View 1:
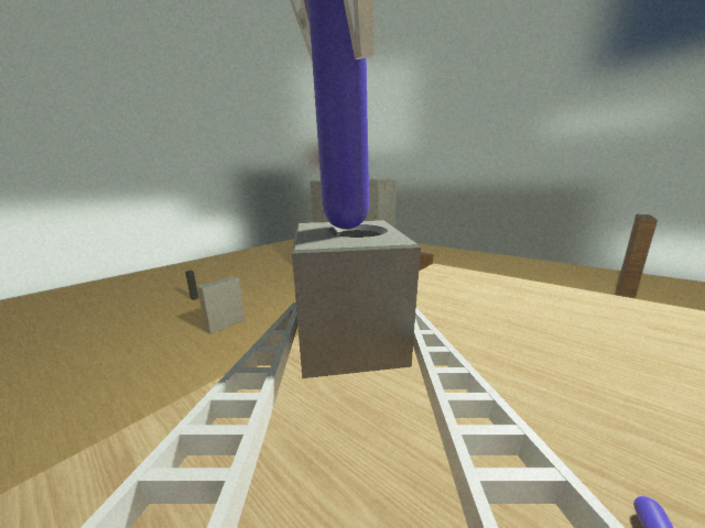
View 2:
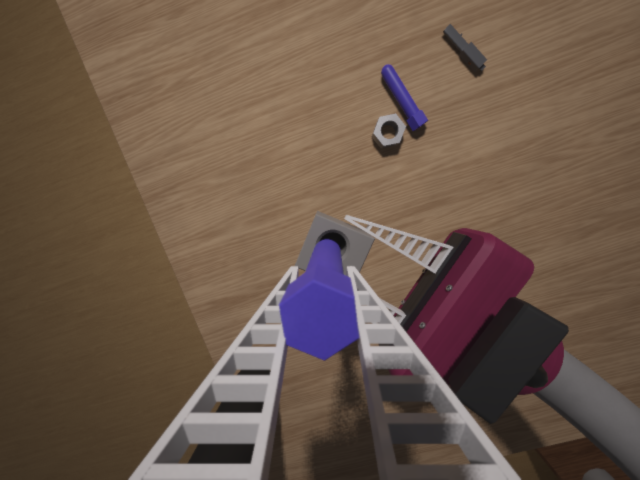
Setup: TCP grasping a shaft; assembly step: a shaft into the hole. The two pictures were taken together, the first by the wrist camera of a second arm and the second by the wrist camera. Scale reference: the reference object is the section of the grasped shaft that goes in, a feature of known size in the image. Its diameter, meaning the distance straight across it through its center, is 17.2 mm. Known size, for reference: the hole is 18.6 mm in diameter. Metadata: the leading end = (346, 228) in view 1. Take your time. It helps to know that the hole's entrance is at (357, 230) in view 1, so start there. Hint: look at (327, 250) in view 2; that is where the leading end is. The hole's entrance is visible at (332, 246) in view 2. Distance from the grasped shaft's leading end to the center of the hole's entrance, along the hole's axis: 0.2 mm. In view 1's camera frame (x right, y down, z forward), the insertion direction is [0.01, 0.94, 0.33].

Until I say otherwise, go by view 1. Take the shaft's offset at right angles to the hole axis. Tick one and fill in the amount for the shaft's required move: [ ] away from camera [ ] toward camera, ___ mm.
Toward camera, 1.8 mm

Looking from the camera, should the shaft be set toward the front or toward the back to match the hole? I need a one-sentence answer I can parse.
It should be set toward the front.

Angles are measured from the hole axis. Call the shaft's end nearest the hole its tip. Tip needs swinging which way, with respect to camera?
Away from the camera.

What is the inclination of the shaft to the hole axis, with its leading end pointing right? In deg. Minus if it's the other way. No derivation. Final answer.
2
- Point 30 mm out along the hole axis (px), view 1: (356, 141)
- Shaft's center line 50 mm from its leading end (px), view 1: (339, 74)
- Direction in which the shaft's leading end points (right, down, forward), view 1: [0.04, 0.95, 0.30]
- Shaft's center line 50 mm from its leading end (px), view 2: (324, 273)
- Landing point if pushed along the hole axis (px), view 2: (327, 250)
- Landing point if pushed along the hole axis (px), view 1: (346, 229)

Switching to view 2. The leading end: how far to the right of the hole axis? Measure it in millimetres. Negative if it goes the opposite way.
-3.5

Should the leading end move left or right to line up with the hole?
Right
